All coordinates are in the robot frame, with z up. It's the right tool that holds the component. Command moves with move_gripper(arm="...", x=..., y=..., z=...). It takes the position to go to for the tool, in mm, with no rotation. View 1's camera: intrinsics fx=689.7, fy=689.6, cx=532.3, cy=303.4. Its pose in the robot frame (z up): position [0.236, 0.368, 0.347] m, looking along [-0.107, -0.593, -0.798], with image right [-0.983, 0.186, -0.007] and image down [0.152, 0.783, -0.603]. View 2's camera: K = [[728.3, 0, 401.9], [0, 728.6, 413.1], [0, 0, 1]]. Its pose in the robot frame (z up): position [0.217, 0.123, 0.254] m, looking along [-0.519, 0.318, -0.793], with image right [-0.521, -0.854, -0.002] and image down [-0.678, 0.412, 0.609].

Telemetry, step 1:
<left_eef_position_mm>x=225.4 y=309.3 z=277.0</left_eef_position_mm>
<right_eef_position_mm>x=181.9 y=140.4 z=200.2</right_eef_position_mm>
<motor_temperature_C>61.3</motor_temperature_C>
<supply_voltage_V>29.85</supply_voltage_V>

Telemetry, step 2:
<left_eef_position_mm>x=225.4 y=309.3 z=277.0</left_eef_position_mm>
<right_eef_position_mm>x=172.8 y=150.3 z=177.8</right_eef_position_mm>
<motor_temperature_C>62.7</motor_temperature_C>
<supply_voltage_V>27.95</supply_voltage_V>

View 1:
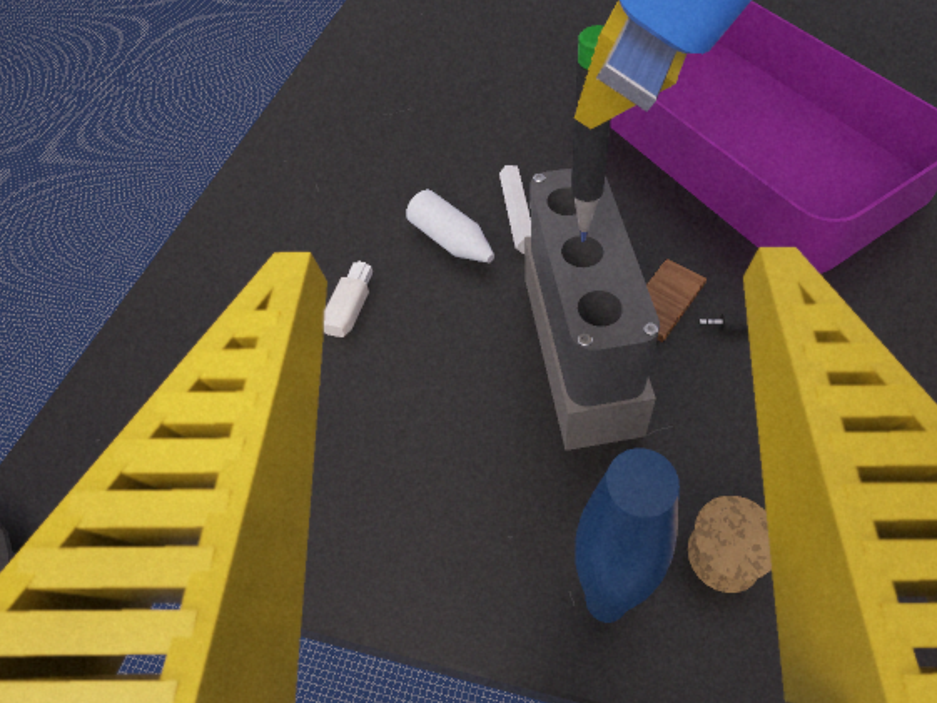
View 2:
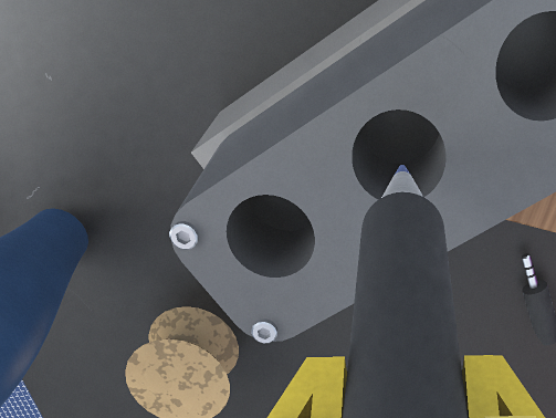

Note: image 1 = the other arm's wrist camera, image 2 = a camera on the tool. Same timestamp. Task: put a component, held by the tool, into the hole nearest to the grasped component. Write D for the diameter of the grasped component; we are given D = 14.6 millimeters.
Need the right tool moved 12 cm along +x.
move_gripper(arm="right", x=292.8, y=150.3, z=177.8)

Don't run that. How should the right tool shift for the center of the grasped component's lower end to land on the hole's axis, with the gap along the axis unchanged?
move_gripper(arm="right", x=173.0, y=151.1, z=177.8)
